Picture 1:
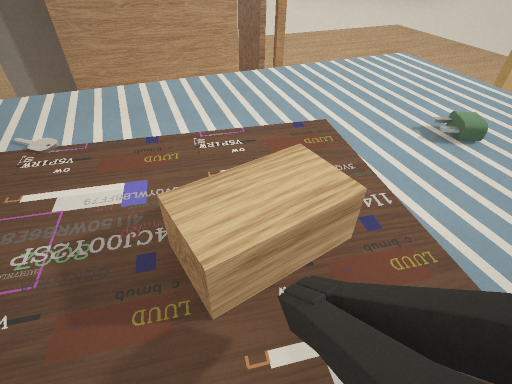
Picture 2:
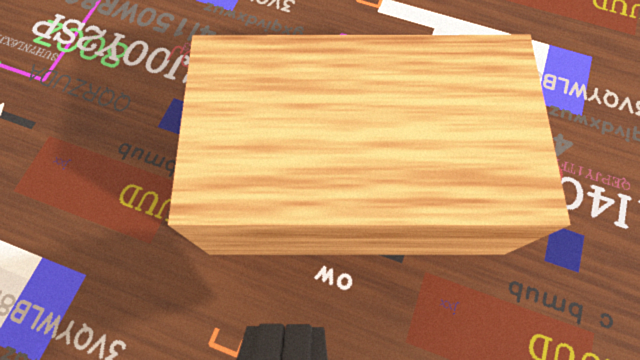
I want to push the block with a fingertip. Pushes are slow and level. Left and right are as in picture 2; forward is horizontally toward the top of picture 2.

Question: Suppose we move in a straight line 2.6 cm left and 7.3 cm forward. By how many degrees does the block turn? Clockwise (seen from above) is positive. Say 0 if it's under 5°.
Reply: 36

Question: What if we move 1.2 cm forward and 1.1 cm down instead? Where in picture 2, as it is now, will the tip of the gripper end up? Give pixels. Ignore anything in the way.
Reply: (290, 307)

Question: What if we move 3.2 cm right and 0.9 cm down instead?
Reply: (396, 347)
